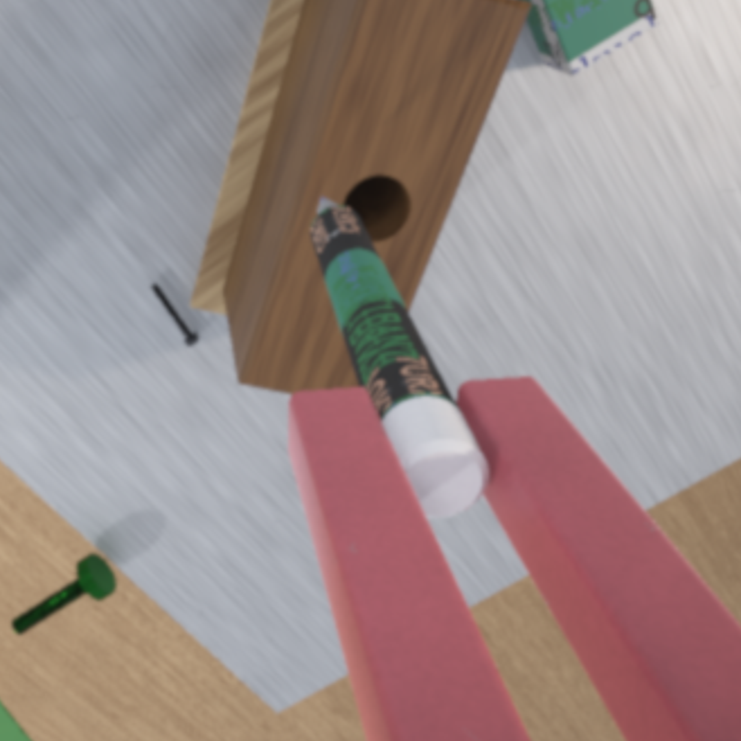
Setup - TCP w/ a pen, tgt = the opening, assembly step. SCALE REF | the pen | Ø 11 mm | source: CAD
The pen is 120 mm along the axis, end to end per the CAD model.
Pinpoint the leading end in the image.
[322, 199]

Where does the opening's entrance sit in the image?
[376, 209]

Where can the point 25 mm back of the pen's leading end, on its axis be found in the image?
[336, 231]

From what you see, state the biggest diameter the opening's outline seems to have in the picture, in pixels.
72

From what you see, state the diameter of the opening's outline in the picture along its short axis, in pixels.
64

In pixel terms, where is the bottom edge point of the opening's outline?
[372, 242]

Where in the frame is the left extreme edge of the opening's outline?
[341, 209]

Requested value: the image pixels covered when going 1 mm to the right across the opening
4.0

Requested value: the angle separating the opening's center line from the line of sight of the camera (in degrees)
22

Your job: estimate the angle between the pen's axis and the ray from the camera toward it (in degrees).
17

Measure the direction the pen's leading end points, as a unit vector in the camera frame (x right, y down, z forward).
[0.02, -0.47, 0.88]

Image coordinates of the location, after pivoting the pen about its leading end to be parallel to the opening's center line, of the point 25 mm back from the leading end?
[342, 233]

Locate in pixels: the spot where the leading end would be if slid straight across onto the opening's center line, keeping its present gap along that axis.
[385, 221]

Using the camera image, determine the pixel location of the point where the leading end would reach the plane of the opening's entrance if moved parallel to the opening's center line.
[316, 187]

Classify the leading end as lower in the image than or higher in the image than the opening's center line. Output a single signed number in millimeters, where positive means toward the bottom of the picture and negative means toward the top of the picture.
-5.6

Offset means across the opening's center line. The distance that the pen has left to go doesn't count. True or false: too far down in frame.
False

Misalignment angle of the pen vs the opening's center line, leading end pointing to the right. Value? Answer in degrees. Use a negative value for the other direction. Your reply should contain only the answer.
3

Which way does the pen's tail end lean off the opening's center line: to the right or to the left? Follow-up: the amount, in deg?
3° left

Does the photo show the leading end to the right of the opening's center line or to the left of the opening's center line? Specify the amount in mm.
15.5 mm left

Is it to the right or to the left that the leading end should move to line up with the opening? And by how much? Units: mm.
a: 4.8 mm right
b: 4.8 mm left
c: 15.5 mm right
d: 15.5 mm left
c

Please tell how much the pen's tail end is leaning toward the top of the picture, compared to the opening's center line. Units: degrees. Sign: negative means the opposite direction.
1

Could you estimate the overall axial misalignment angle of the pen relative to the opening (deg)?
3

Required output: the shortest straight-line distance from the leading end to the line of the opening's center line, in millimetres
16.5
